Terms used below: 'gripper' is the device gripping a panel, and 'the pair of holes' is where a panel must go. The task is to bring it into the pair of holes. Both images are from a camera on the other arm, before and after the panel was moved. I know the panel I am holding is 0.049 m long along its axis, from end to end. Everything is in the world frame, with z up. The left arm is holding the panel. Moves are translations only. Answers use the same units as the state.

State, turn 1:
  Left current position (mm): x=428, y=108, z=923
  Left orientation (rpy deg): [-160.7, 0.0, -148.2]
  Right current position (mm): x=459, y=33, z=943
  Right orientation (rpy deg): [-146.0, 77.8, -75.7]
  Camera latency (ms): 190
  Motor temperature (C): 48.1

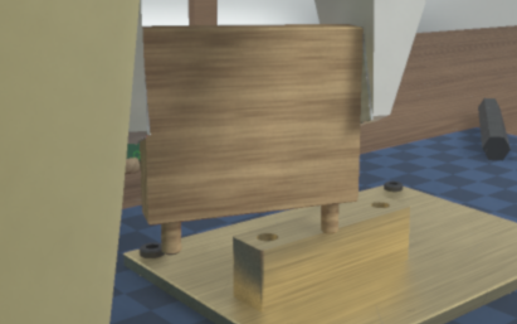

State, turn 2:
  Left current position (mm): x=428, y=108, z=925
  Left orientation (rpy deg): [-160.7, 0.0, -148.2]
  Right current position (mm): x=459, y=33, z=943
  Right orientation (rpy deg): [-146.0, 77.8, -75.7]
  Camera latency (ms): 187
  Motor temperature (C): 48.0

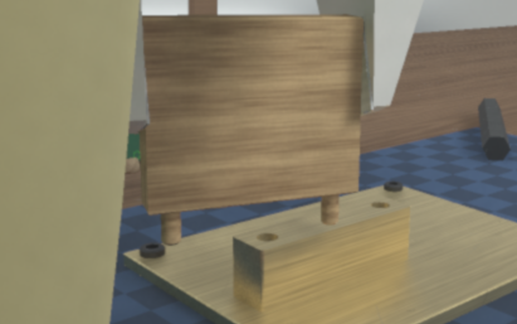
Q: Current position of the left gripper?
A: x=428, y=108, z=925

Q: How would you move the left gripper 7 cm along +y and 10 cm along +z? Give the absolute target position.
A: x=428, y=178, z=1025
